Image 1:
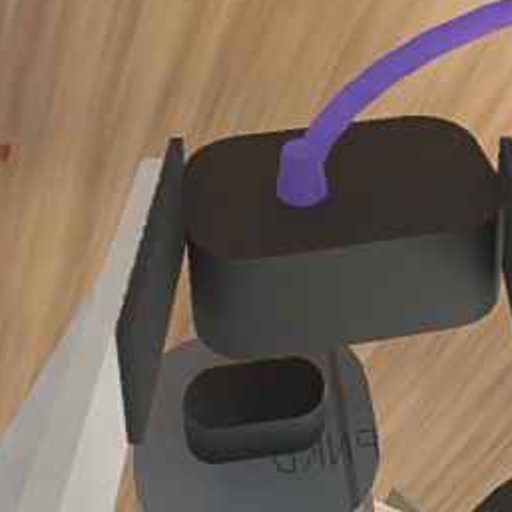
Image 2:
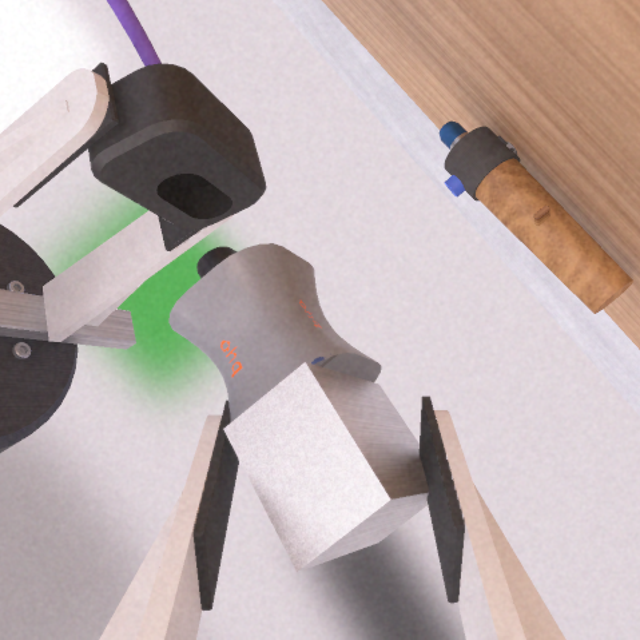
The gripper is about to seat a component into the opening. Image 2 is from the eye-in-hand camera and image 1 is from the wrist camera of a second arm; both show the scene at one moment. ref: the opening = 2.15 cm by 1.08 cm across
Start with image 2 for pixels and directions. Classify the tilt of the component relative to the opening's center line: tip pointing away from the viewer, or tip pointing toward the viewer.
away
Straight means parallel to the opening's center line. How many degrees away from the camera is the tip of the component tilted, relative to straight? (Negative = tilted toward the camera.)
7°
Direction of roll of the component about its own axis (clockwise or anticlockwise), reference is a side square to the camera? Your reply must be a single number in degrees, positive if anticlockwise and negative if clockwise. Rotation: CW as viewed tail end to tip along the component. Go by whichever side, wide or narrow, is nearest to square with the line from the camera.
19
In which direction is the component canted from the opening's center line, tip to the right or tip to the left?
left
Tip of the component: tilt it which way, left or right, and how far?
15° to the right
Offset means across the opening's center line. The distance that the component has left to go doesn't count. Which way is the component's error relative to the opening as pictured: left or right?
Right
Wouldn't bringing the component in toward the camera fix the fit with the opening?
Yes
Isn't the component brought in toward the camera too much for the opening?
No
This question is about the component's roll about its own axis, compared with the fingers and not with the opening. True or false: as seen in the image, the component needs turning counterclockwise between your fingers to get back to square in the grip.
False
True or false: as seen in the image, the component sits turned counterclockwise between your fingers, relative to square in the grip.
True
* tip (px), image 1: x=255, y=391
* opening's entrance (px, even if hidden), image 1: x=304, y=293
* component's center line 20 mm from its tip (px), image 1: x=256, y=461
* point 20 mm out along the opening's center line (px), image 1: x=307, y=411
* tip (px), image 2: x=228, y=266
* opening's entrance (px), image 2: x=196, y=197
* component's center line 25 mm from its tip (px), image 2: x=281, y=355
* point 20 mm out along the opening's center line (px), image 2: x=213, y=276
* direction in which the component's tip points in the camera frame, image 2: [-0.53, -0.71, 0.47]
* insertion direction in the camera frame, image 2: [-0.29, -0.86, 0.43]
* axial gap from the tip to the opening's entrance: 15.4 mm
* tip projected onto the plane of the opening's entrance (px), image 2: x=214, y=208
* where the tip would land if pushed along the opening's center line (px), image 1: x=251, y=299
